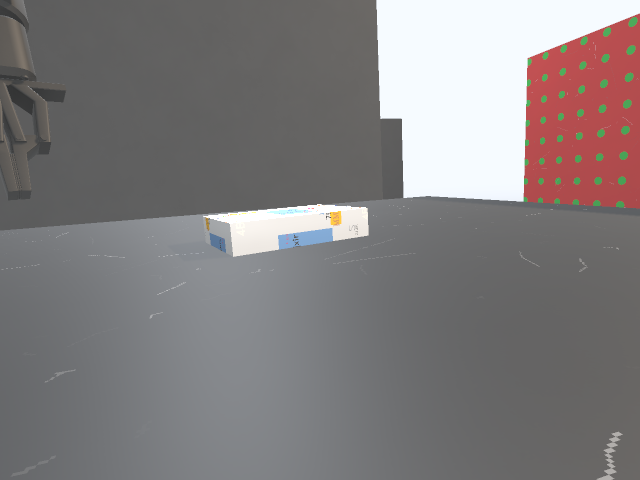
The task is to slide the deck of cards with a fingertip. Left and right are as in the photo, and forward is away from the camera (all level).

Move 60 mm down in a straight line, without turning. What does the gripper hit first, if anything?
The table
